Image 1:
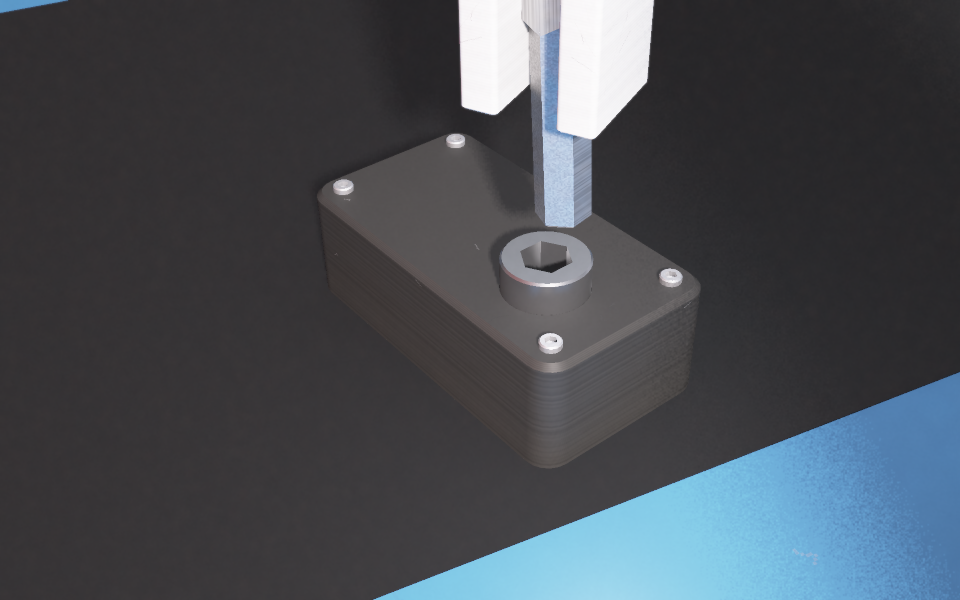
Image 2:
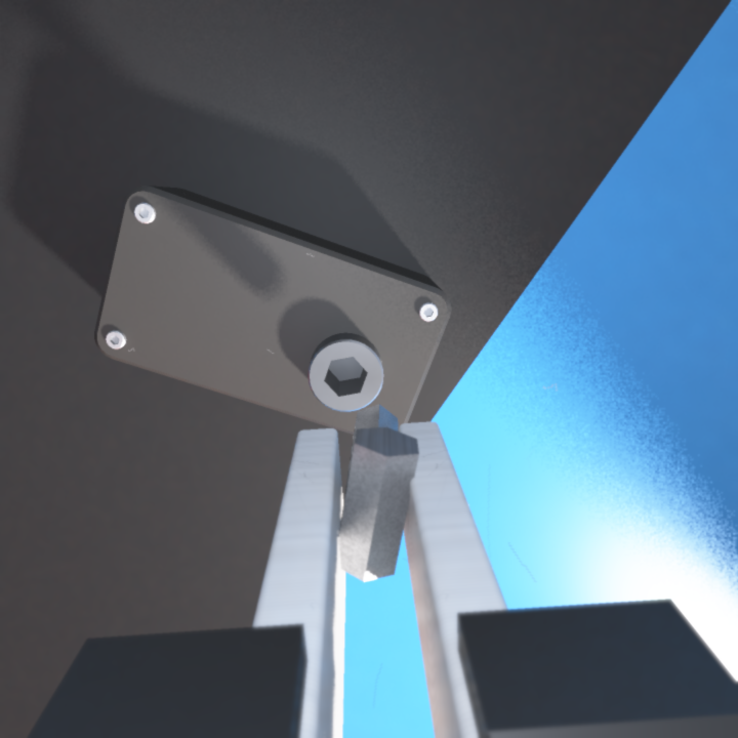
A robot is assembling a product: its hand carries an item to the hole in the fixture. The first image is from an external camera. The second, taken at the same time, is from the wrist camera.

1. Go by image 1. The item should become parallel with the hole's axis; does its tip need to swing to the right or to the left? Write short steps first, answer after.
Tip at [563, 216]
30 mm back along its center line: [560, 44]
If it were straight, that would be at [569, 48]
The difference has a component of 9.1 px to the left
At about 6.72 px/mm, that's 9.1 / 6.72 = 1.4 mm
Its tail end leans asin(1.4 / 30) = 3° that way, so its tip points to the right
Final answer: Left

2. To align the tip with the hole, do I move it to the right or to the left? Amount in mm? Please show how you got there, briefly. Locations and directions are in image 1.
Tip at [563, 216], hole at [546, 256]
Gap along the axis ≈ 14.0 mm
Pushed straight in, it lands at [560, 283]
Its miss has a component of 15.4 px to the right
Scale that way ≈ 5.71 px/mm
Offset = 15.4 / 5.71 = 2.7 mm
Final answer: Left, 2.7 mm

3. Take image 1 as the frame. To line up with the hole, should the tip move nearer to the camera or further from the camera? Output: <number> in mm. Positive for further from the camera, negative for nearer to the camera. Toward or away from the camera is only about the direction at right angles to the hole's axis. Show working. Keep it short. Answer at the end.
Image 1: tip at [563, 216], hole at [546, 256]
Image 2: tip at [375, 424], hole at [345, 376]
Let g be the gap along the axis, d the offset away from image 1's camera, and s the offset to the right in image 1
s ≈ 2.7 mm
In image 1 it looks 6.8 mm out along the axis: 0.81 g + 0.59 d = 6.8
In image 2 it looks 9.3 mm out along the axis: 0.31 g - 0.82 d - 0.49 s = 9.3
Solving: g = 14.0 mm, d = -7.7 mm
Final answer: +7.7

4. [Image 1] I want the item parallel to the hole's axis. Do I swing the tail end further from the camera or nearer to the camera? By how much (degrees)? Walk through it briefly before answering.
If it were straight, the item would be seen about 56° from end-on
It's seen about 58° from end-on
Its tail end leans 58 - 56 = 2° further from the camera, so its tip points nearer to the camera
Final answer: Nearer, 2°

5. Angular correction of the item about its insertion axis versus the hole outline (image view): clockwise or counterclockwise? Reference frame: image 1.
clockwise

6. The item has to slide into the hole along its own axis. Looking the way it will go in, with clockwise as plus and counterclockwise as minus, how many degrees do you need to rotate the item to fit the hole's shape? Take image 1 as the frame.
+10°
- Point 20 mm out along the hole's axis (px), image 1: [548, 159]
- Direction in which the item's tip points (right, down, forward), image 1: [0.06, 0.81, 0.59]
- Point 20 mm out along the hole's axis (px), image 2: [344, 409]
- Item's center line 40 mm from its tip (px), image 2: [369, 540]
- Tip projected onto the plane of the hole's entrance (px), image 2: [373, 400]
